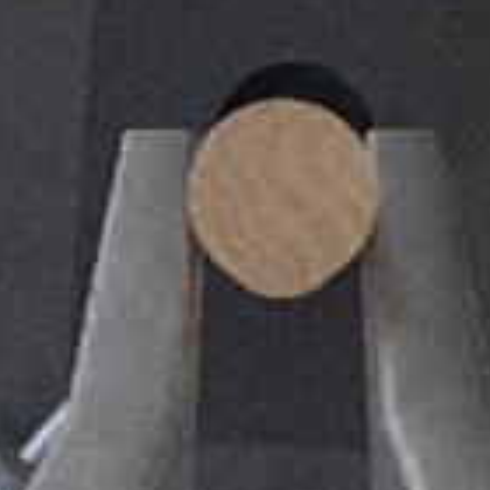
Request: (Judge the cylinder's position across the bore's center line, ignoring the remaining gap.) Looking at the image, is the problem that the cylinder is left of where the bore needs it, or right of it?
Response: It's left of it.
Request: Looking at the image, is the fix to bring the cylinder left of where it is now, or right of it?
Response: The fix is to bring it right.
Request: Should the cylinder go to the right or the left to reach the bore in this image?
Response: The right
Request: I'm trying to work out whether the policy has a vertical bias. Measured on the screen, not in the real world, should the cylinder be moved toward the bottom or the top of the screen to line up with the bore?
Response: Top
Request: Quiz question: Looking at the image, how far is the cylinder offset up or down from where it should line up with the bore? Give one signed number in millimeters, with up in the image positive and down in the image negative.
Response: -9 mm
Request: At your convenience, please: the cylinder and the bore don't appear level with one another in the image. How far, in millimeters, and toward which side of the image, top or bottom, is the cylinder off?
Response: Toward the bottom, 9 mm
